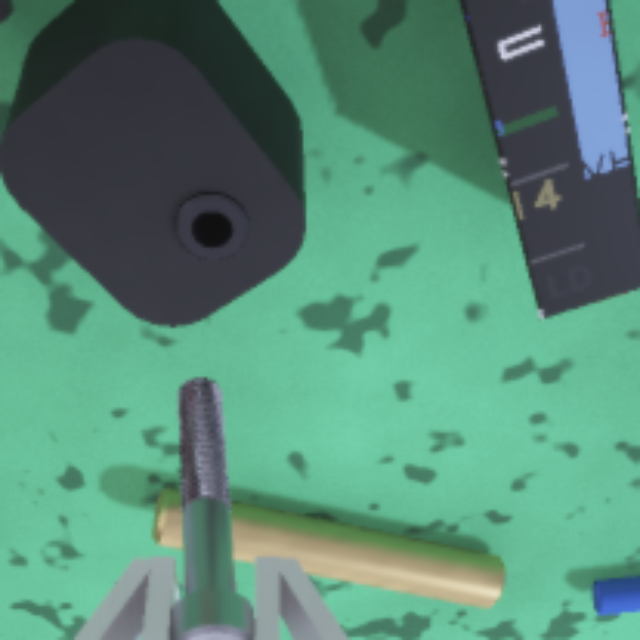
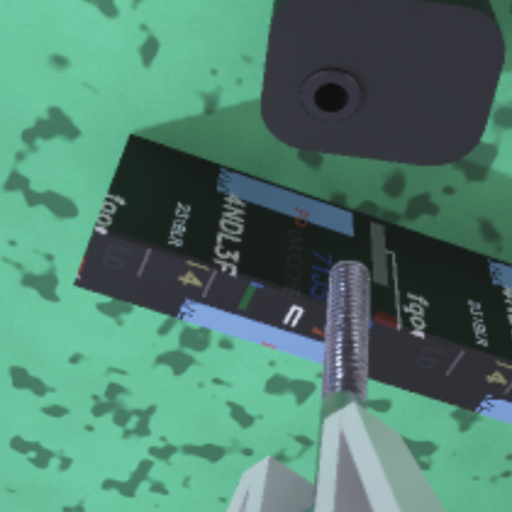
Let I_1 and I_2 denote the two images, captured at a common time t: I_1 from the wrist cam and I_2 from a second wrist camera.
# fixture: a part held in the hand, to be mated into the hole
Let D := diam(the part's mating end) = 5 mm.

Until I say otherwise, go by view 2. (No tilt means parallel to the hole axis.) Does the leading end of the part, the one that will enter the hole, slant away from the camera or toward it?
toward

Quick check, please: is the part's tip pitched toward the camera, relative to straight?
Yes

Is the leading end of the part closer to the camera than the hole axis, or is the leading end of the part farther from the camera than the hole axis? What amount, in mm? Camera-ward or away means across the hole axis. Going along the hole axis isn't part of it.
farther, 2.5 mm

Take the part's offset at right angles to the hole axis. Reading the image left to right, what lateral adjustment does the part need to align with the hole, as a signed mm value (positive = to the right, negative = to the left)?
-2.5 mm

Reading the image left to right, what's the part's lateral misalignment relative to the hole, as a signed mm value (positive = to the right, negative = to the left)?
+2.5 mm

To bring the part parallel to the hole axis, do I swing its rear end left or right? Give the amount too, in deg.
right, 3°
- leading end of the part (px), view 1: (199, 393)
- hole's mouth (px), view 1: (212, 229)
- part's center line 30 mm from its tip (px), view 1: (211, 608)
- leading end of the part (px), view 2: (350, 273)
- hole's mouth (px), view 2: (331, 97)
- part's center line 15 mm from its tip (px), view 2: (344, 379)
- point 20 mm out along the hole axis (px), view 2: (330, 174)
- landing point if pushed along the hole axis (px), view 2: (346, 110)
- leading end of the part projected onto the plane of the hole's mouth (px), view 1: (210, 206)
